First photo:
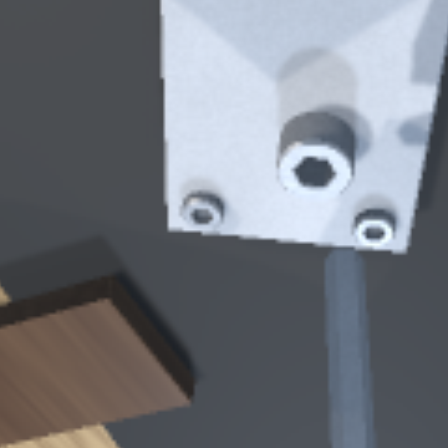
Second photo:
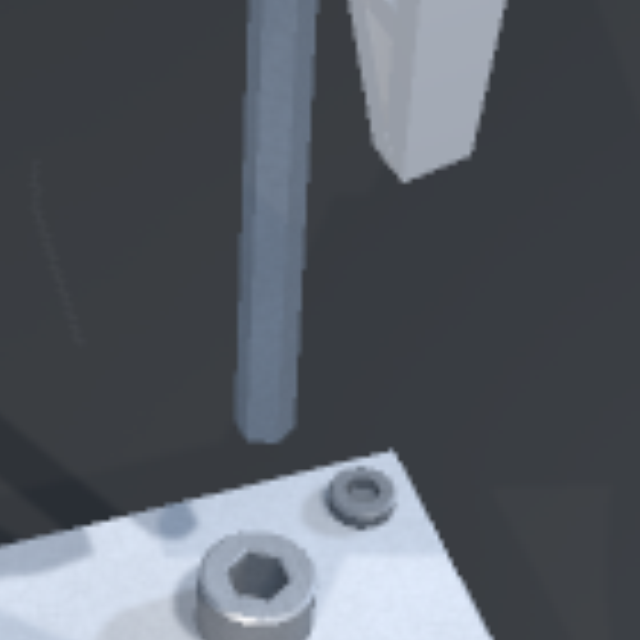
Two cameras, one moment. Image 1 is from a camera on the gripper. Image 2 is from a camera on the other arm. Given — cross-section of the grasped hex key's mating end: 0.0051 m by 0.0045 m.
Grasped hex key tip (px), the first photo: [343, 258]
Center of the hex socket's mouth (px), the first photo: [314, 173]
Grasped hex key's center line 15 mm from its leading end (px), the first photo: [348, 347]
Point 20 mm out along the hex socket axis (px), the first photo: [303, 280]
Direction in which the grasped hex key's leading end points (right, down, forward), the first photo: [0.00, -0.83, 0.55]
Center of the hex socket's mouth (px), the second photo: [257, 574]
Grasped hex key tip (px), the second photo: [264, 426]
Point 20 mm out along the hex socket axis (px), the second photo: [271, 424]
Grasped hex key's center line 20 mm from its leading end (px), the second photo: [272, 246]
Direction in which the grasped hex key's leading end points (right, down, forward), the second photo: [0.01, 0.68, 0.74]
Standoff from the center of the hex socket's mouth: 13.9 mm
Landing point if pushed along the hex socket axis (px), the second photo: [255, 529]
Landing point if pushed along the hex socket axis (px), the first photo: [349, 185]
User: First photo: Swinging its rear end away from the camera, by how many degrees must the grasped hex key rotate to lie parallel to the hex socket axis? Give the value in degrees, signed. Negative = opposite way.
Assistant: -0.4
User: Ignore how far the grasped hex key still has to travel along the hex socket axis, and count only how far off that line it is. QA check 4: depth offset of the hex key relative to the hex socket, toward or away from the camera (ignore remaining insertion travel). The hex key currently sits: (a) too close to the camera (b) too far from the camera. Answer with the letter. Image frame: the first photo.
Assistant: b
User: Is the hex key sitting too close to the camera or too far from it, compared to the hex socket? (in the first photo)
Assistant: Too far
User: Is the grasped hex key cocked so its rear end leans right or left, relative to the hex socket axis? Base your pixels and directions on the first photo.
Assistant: Right
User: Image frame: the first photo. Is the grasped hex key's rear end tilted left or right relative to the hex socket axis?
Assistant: Right
